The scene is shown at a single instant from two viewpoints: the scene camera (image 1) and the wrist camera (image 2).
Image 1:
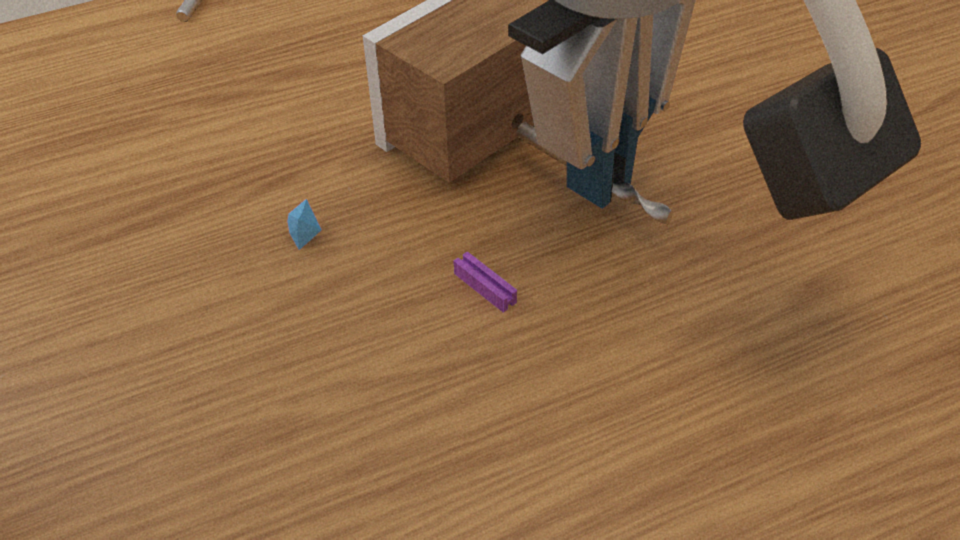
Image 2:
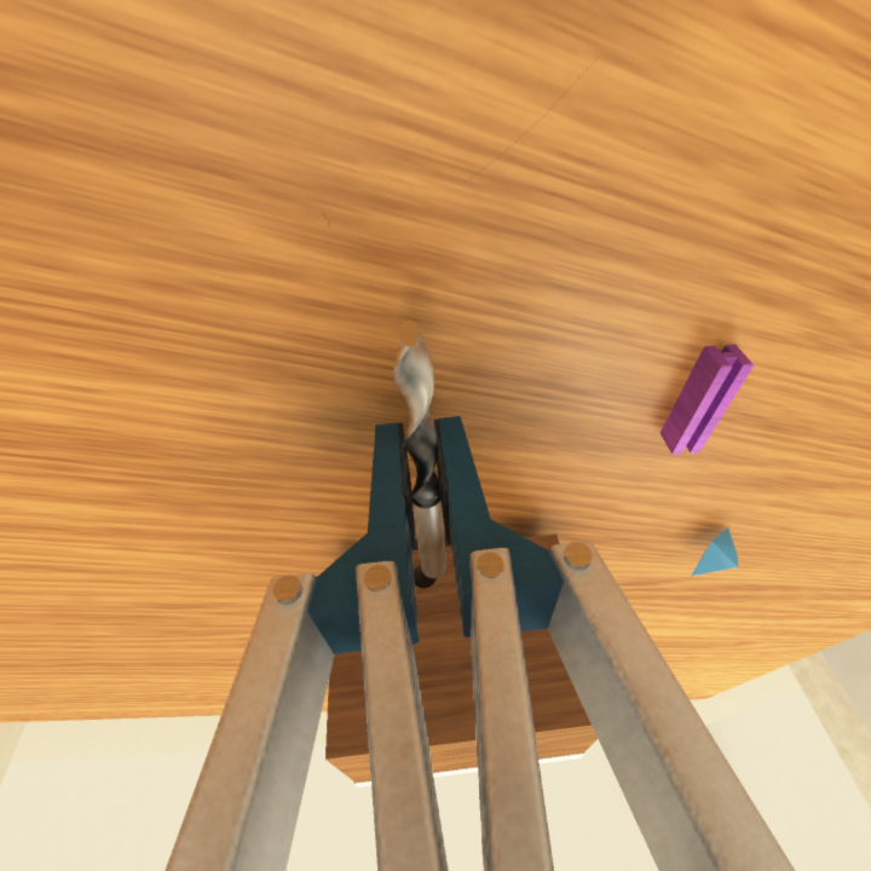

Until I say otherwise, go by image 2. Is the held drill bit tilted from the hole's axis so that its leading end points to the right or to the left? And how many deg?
0°

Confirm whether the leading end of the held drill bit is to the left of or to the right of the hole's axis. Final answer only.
right
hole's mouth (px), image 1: (517, 121)
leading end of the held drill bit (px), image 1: (520, 129)
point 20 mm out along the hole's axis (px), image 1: (549, 139)
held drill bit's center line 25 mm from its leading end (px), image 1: (561, 153)
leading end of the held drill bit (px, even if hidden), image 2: (433, 567)
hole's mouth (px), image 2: (424, 576)
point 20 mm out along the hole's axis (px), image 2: (419, 544)
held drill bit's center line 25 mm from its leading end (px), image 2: (429, 523)
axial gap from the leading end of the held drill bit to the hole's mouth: 5.2 mm
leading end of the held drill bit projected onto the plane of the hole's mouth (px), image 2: (434, 575)
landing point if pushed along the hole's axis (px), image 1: (512, 124)
